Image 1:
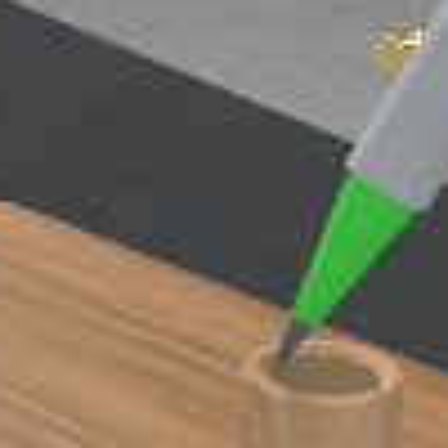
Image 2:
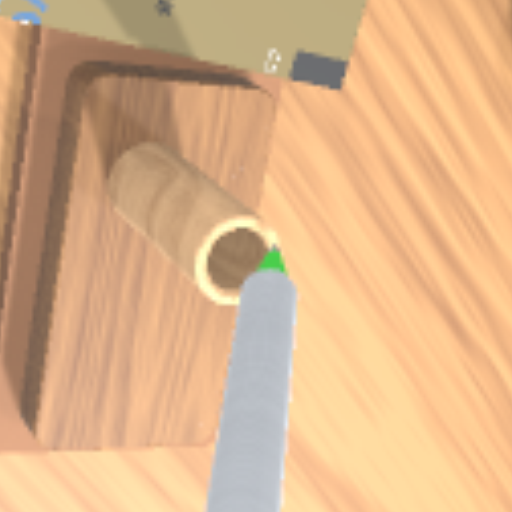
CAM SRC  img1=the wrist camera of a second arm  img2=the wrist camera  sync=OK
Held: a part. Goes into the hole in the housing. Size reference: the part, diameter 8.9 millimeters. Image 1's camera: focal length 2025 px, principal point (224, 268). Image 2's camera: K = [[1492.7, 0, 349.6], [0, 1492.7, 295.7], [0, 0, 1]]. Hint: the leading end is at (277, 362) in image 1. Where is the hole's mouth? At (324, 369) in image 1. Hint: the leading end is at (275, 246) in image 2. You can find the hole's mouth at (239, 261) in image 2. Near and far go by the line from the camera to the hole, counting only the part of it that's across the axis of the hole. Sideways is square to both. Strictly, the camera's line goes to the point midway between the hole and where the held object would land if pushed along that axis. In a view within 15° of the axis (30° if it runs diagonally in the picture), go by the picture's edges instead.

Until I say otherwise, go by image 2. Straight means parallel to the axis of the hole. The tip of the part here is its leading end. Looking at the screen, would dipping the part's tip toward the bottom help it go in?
Yes

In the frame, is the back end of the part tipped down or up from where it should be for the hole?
down

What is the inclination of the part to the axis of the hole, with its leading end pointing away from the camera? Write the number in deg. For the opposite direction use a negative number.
+21

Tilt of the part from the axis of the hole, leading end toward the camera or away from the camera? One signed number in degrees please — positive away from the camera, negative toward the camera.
+21

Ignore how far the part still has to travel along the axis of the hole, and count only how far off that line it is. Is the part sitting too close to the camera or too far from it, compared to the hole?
Too far

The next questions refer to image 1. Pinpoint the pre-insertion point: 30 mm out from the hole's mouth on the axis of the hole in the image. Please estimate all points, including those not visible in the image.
(348, 76)

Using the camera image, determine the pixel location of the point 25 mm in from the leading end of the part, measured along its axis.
(412, 143)

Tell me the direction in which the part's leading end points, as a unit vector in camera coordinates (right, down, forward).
[-0.51, 0.84, 0.19]

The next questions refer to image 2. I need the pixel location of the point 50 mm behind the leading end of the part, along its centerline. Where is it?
(258, 383)

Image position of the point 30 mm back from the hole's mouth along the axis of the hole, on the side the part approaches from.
(320, 330)

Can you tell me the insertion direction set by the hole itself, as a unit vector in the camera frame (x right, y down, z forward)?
[-0.47, -0.37, 0.80]

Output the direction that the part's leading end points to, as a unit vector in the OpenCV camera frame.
[0.00, -0.41, 0.91]

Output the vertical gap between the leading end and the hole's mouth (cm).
0.20 cm

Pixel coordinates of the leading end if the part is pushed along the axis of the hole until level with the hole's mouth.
(270, 242)

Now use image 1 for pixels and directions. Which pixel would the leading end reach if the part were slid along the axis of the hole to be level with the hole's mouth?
(276, 381)
